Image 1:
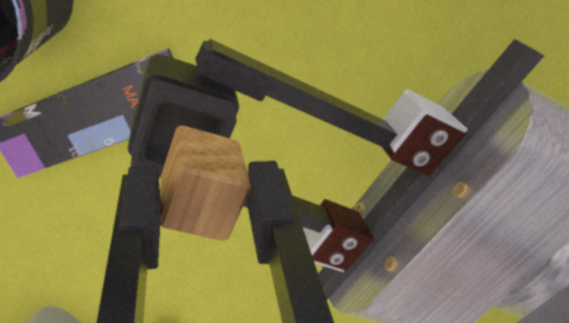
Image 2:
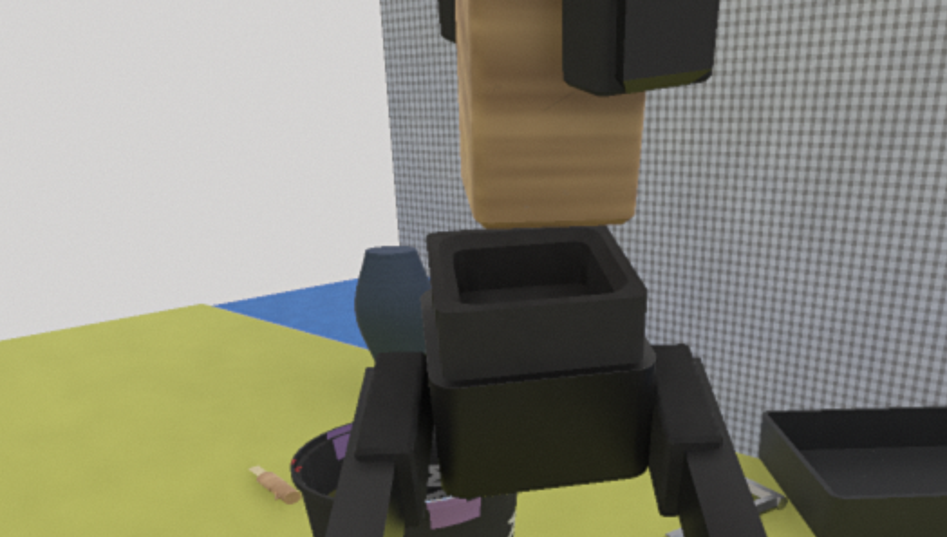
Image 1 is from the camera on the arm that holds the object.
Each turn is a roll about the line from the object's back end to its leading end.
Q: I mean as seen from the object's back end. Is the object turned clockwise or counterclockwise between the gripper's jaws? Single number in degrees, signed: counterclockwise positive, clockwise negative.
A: -19

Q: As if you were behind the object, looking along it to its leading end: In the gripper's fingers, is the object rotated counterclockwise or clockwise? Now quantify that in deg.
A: 19° clockwise

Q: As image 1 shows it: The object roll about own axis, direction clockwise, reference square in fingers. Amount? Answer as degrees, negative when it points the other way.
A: 19
